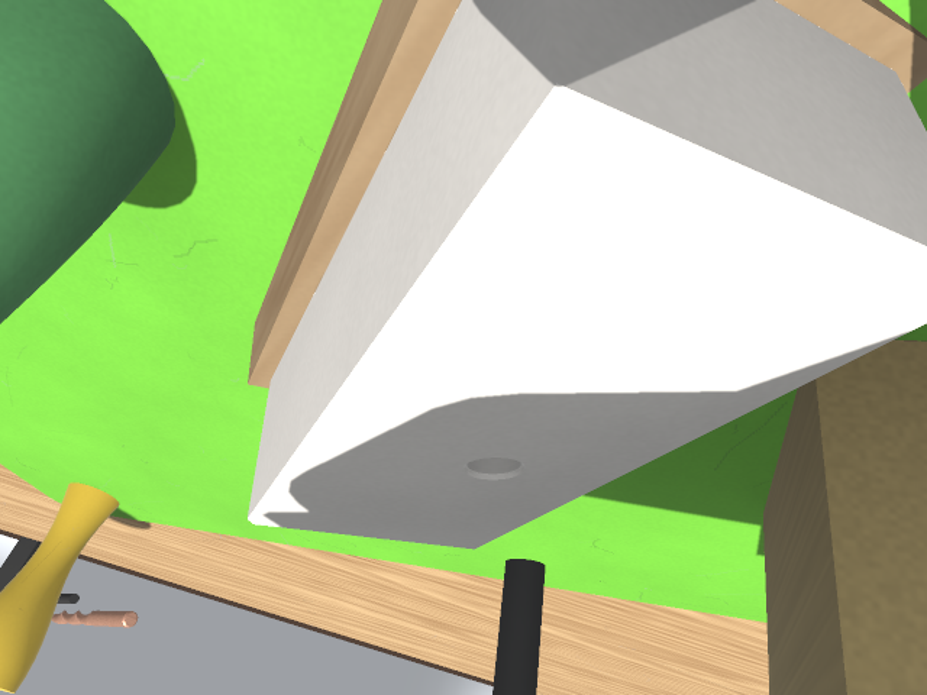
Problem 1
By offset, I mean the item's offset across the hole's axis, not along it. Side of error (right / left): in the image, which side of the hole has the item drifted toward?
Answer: Right
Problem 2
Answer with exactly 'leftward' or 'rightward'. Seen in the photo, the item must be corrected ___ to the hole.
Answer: leftward
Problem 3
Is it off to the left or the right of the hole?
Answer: right
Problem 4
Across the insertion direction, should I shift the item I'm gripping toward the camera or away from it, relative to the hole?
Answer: I should shift it toward the camera.
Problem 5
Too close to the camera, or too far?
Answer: Too far.
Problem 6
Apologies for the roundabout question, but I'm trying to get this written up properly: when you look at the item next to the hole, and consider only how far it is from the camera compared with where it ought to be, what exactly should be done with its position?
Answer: Move it closer to the camera
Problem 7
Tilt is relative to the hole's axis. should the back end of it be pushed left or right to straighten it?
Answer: right
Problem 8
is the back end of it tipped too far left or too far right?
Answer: left
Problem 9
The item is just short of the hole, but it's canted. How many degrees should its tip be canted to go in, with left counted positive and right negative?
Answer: +7.6°
